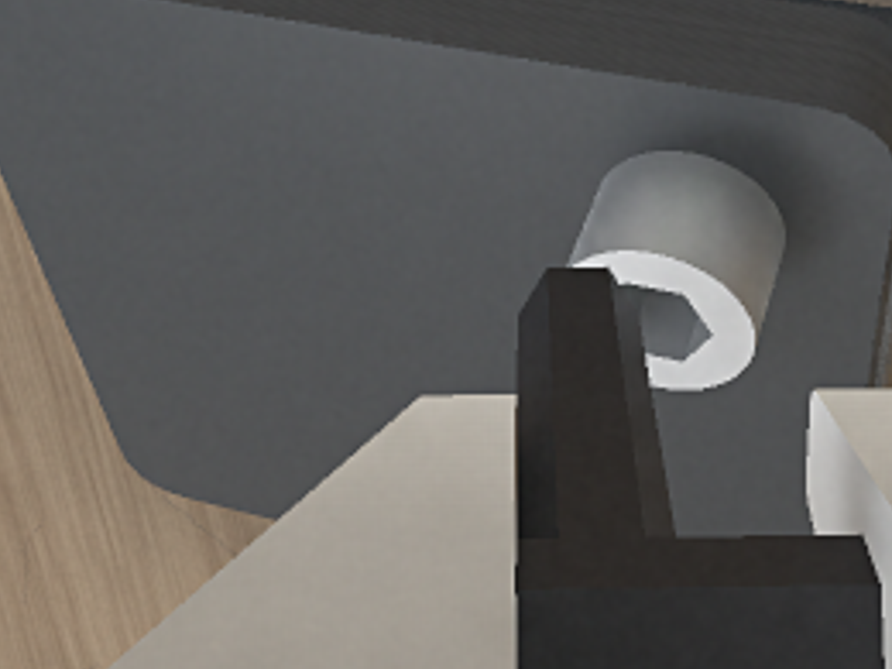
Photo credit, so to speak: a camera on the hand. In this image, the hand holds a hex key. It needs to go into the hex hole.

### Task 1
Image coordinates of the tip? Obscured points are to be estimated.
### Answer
[577, 312]
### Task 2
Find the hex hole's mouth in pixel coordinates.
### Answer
[654, 323]
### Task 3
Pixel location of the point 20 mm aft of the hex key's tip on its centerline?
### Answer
[590, 467]
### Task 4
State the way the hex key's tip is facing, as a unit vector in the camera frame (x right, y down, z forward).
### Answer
[0.00, -0.39, 0.92]
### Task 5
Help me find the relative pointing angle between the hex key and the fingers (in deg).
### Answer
0
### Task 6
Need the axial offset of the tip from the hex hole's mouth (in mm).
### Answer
8.7
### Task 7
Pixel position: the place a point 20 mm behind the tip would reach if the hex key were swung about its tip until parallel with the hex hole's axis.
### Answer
[477, 565]
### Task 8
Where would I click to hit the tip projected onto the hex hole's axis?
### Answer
[622, 414]
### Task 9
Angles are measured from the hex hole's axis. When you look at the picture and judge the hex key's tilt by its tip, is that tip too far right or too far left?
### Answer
The tip is too far left.
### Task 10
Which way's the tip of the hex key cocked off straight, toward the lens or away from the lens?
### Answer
Away
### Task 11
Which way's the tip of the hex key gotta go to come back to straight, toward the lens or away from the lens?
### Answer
Toward
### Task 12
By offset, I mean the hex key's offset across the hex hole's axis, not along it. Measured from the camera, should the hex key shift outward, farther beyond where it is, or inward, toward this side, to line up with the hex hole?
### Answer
Outward
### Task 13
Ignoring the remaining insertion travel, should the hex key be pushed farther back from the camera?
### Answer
Yes.
